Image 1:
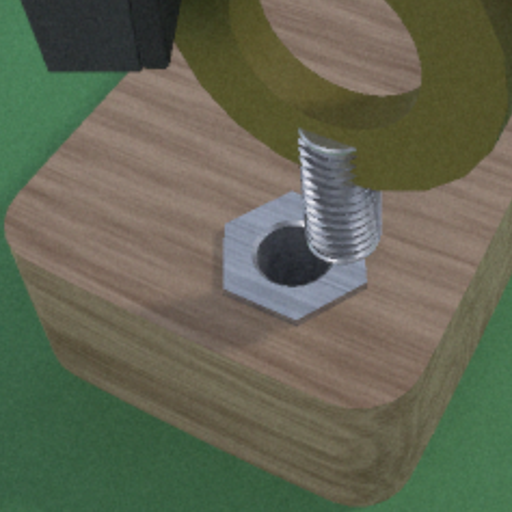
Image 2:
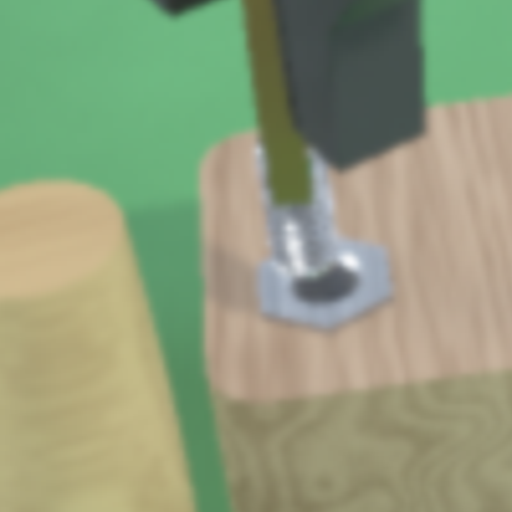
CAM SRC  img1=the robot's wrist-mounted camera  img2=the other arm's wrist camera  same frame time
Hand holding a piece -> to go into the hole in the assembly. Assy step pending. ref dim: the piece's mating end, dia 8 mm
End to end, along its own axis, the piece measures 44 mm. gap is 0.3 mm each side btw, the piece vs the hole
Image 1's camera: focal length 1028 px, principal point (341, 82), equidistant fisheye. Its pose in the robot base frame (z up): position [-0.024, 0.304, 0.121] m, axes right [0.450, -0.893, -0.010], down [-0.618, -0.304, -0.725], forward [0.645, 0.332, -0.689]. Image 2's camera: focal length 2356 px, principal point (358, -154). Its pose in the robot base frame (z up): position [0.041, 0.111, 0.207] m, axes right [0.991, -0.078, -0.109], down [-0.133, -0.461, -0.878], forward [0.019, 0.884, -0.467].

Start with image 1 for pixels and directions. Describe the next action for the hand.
Move the piece 5 mm to the left and 5 mm further from the camera. Then guide it straight in.
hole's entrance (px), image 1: (293, 252)
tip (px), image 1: (343, 236)
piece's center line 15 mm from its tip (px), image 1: (339, 135)
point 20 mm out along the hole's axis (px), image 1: (284, 130)
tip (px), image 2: (305, 258)
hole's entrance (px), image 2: (324, 279)
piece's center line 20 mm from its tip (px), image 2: (284, 116)
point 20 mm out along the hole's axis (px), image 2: (304, 144)
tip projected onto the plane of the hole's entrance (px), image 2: (314, 318)
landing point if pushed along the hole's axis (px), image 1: (343, 285)
